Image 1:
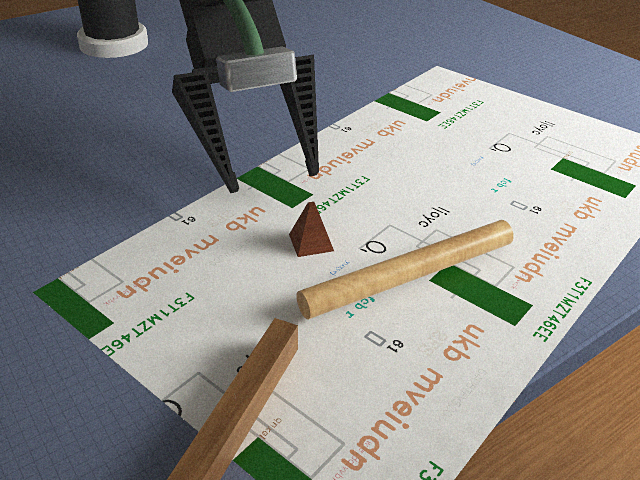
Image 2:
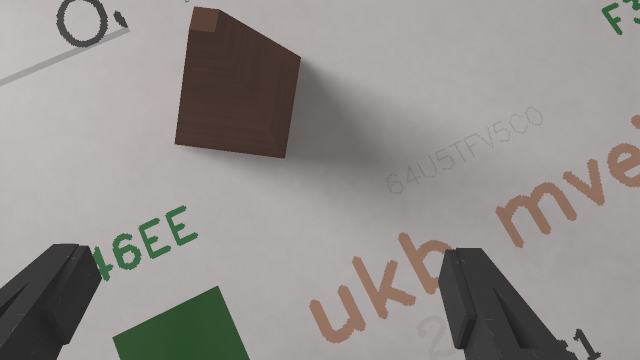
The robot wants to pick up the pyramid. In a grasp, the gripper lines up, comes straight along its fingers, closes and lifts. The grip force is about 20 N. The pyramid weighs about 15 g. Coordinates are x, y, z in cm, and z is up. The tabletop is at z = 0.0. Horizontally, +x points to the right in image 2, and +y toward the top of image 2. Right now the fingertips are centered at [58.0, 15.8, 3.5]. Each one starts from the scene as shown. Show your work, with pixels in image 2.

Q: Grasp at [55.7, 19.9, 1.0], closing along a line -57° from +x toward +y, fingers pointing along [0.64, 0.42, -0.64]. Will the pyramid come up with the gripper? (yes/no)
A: Open fingertips: [137, 17] and [260, 213]
Their height above the table: 1.0 cm
Way in: clear.
The fingers overlap it by 0.7 cm from their tips.
They meet a corner or a slope.
That's too steep for friction to hold.
Answer: no

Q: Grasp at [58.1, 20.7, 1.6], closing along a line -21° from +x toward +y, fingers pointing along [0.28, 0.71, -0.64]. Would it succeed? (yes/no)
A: Open fingertips: [168, 29] and [404, 115]
Their height above the table: 1.6 cm
Way in: clear.
The fingers overlap it by 2.0 cm from their tips.
Width at the pads: 2.3 cm
Once gripped, the pads press on it about 20° from head-on.
Weight: about 15 g
Center of mass: [231, 81]
The pads can hold that.
Answer: yes

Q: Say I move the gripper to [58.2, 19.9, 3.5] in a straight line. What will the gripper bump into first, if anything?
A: Path of the gripper's tip: [268, 262] to [281, 64]
Height above the table: 3.5 cm to 3.5 cm
Nothing is in the way.
Answer: Nothing
